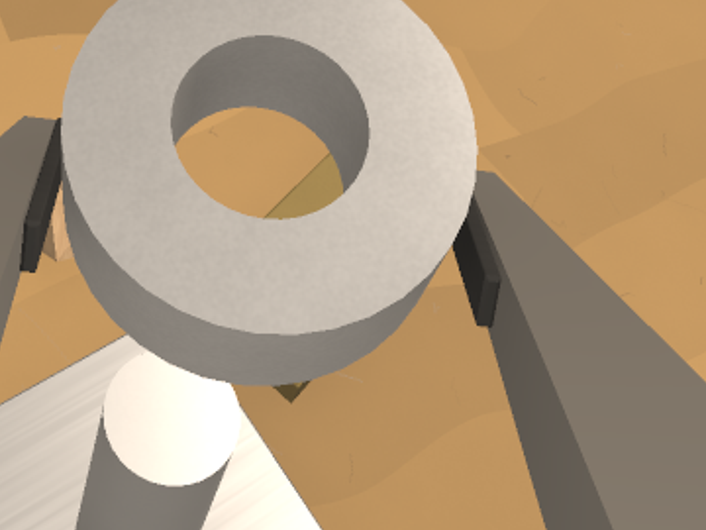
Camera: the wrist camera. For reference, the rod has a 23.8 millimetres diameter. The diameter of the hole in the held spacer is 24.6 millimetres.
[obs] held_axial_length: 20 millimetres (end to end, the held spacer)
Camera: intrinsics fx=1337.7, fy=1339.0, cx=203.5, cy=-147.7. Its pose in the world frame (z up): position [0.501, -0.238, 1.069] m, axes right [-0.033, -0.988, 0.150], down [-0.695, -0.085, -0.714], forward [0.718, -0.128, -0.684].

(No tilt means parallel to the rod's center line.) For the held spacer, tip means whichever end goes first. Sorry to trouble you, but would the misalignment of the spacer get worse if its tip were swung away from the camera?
Yes

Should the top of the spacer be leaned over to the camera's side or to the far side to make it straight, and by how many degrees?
To the far side, 10 degrees.

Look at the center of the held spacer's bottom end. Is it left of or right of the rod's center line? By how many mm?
right, 1.4 mm

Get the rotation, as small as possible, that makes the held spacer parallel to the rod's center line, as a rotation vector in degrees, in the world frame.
[5, 9, 0]

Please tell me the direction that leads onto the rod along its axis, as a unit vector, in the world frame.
[0.00, 0.00, -1.00]

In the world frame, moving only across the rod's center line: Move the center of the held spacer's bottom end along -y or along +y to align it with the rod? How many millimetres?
+y, 1.3 mm
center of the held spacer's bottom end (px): (253, 189)
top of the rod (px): (172, 414)
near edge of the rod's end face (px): (150, 481)
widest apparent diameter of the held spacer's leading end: 382 px
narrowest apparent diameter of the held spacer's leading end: 355 px
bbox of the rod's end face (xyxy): [103, 348, 240, 485]
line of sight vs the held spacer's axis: 24 deg
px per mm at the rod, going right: 5.8
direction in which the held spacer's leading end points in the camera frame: [-0.07, 0.60, 0.79]
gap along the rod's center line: 72.2 mm
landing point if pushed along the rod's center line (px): (179, 417)
